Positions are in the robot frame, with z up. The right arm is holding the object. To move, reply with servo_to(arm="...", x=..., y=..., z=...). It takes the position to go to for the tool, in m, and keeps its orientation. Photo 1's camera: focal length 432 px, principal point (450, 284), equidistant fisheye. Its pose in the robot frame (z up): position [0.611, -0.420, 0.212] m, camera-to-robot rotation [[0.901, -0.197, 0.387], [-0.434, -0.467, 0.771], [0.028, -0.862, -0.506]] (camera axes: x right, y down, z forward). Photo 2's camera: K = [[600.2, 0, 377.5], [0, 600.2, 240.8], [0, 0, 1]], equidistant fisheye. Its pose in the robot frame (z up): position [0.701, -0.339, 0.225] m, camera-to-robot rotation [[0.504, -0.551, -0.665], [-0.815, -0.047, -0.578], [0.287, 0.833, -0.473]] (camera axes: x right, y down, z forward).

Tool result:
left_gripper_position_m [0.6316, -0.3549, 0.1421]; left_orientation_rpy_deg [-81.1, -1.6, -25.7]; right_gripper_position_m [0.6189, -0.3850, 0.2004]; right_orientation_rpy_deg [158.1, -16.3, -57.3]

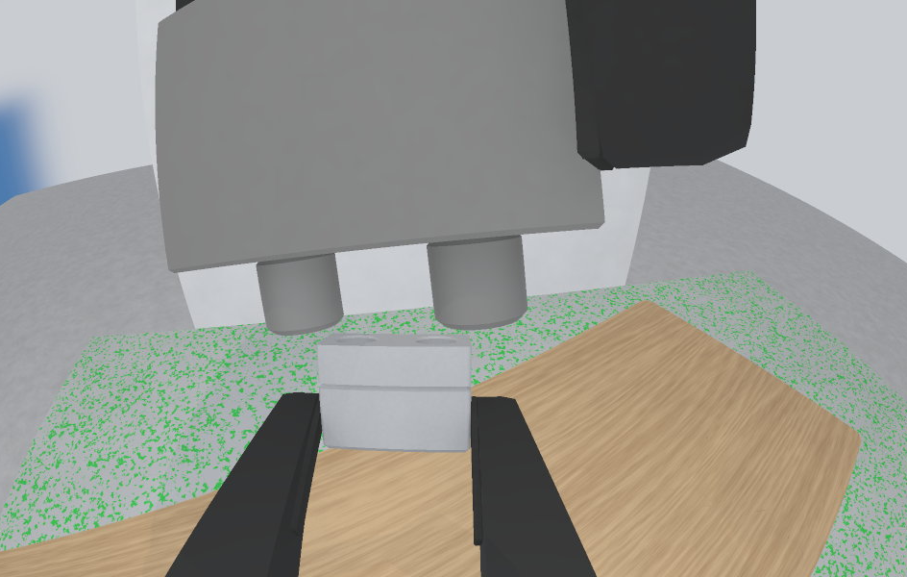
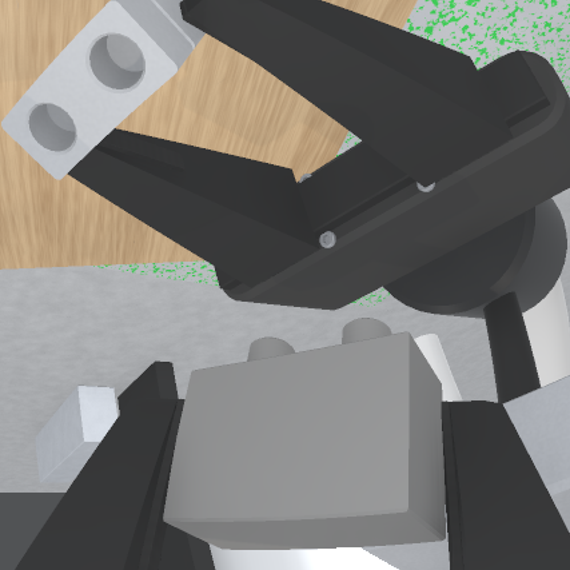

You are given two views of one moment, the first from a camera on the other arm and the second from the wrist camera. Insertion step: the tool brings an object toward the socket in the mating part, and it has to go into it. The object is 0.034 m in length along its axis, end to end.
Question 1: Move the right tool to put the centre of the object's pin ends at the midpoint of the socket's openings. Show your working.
Now at [0.6189, -0.3850, 0.2004]
Move by [0.0139, 0.0407, -0.0351]
x: 0.6189 + 0.0139 = 0.6328
y: -0.3850 + 0.0407 = -0.3443
z: 0.2004 - 0.0351 = 0.1653
=> servo_to(arm="right", x=0.6328, y=-0.3443, z=0.1653)
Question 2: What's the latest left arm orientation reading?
[-81.1, -1.6, -25.7]
